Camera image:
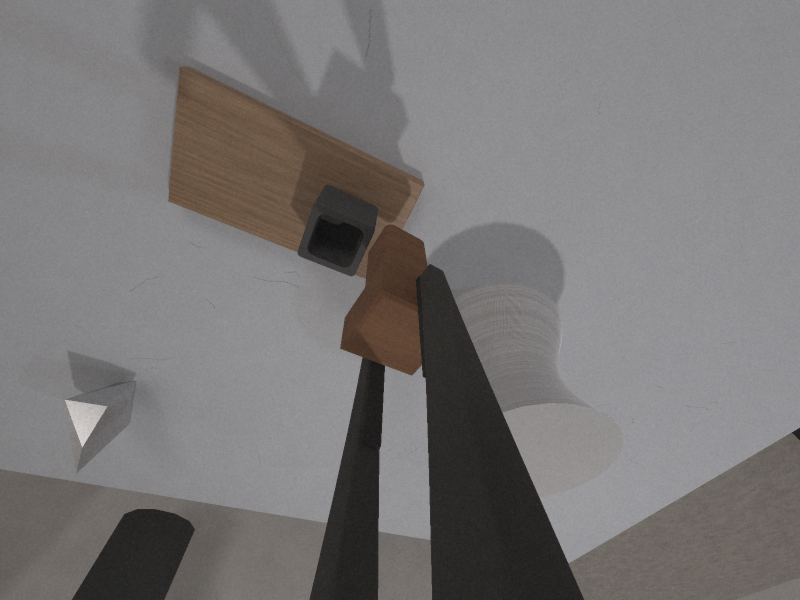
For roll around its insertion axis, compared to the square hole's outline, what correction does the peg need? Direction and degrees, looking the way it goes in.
Counterclockwise 6.1°
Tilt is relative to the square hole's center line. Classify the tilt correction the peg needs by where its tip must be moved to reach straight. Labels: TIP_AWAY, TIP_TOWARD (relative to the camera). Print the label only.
TIP_AWAY
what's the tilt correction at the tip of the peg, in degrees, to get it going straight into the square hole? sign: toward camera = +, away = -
-3.5°
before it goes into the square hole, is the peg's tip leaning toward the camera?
yes
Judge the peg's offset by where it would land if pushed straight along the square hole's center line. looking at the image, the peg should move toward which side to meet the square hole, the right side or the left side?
the left side
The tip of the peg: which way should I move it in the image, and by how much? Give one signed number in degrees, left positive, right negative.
-2.4°
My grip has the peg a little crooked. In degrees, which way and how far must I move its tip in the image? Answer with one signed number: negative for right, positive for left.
-2.4°
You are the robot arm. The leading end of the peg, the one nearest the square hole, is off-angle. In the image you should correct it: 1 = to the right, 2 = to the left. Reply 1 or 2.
1
